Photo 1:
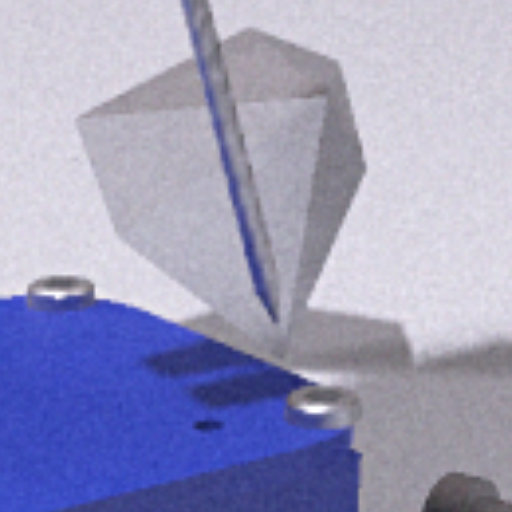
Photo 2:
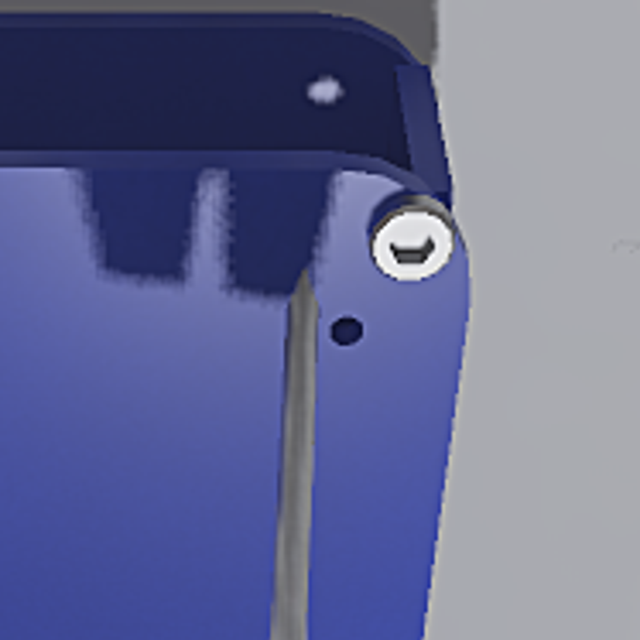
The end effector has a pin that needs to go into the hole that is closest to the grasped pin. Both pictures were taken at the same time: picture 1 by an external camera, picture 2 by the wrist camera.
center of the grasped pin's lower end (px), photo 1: [277, 323]
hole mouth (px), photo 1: [208, 425]
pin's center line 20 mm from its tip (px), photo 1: [226, 128]
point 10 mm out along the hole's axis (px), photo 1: [215, 315]
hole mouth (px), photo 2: [346, 331]
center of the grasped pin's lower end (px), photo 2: [304, 270]
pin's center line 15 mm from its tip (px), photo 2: [297, 431]
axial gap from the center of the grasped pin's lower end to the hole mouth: 6.5 mm
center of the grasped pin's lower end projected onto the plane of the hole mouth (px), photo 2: [301, 225]
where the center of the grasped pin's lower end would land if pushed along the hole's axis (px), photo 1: [272, 392]
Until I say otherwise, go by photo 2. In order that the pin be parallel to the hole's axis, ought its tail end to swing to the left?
no
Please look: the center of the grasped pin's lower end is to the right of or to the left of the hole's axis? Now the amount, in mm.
left, 2.8 mm
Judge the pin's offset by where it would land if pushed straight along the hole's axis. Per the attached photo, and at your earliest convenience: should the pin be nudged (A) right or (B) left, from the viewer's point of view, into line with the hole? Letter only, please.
A
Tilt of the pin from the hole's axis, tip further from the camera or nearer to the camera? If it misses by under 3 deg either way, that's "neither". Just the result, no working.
nearer
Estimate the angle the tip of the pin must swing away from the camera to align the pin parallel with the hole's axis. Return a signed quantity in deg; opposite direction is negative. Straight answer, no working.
17
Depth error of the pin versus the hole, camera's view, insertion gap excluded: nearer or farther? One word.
nearer
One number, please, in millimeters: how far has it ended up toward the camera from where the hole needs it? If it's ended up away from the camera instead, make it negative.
+10.3 mm
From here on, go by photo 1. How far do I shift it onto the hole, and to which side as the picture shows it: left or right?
5.5 mm to the left
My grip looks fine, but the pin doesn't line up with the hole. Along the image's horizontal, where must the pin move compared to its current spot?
To the left of it.
